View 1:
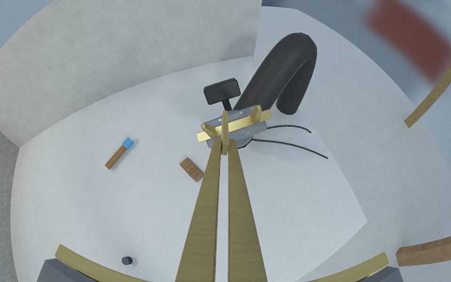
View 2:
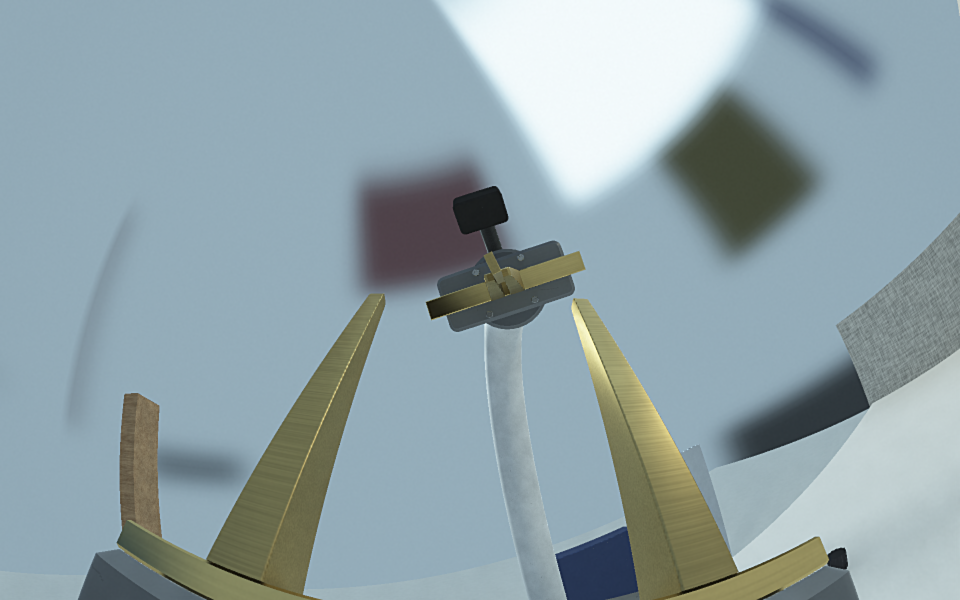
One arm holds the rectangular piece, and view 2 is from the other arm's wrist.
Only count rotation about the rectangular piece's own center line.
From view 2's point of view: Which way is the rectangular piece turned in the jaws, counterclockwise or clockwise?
Counterclockwise
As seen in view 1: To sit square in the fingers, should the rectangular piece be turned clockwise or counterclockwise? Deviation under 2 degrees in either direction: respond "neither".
Counterclockwise
